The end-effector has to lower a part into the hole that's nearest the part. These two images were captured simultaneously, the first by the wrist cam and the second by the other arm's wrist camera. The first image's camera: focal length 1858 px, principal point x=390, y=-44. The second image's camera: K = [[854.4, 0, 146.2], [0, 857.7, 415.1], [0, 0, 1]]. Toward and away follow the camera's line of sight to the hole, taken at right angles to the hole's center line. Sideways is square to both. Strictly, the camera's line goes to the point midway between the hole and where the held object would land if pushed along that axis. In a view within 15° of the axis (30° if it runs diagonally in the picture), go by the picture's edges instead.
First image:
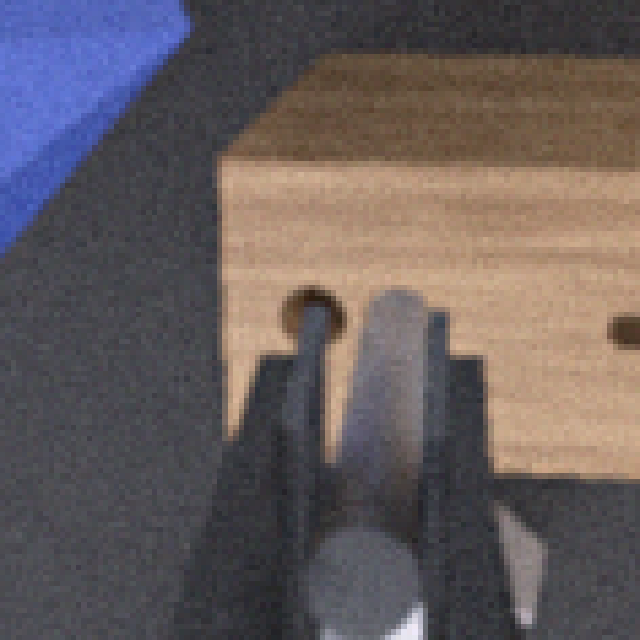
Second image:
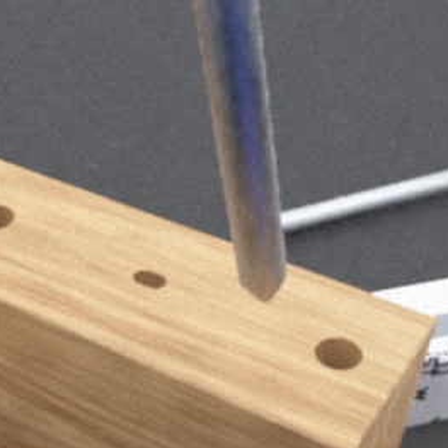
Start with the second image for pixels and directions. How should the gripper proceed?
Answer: Swing the part's back end 10° right and 4° to the far side, pivoting on its tip. Move the part 1.04 cm right. Then slide it straight in.

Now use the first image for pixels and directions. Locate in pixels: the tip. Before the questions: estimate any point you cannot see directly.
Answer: x=400, y=313

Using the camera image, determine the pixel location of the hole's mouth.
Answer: x=313, y=318

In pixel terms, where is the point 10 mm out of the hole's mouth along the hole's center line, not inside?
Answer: x=289, y=357

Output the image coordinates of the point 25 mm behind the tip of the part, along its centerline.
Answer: x=390, y=386

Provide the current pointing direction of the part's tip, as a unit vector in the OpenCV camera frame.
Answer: [0.03, -0.03, 1.00]

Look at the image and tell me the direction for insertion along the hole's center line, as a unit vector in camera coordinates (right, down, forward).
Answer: [0.17, -0.16, 0.97]

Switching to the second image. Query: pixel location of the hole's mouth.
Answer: x=338, y=353

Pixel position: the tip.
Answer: x=265, y=297

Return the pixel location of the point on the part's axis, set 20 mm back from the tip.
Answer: x=247, y=163

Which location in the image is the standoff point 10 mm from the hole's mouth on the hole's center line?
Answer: x=350, y=294

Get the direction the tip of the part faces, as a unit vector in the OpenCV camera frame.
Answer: [0.20, 0.64, 0.74]

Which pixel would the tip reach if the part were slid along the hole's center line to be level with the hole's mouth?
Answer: x=260, y=344

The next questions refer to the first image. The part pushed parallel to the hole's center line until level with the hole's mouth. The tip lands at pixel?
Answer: x=414, y=283
